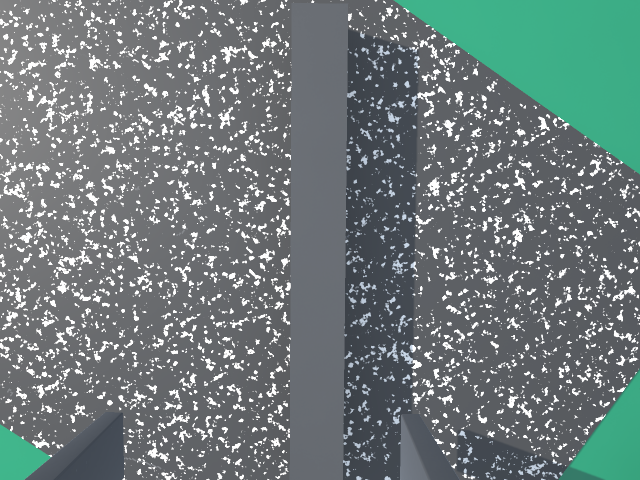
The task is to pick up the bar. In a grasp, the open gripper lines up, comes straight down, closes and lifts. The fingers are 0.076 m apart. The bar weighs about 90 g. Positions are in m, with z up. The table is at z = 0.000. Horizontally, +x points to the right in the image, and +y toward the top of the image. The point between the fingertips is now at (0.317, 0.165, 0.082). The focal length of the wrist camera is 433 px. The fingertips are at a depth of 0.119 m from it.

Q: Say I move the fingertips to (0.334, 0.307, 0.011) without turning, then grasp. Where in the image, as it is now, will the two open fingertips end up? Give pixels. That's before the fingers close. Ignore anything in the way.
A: (233, 25) and (414, 26)

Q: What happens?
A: It's held firmly, and lifts cleanly.

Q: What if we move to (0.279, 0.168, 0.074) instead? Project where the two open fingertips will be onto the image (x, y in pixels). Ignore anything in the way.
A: (6, 421) and (268, 422)

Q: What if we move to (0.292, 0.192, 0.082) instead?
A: (31, 345) and (312, 347)
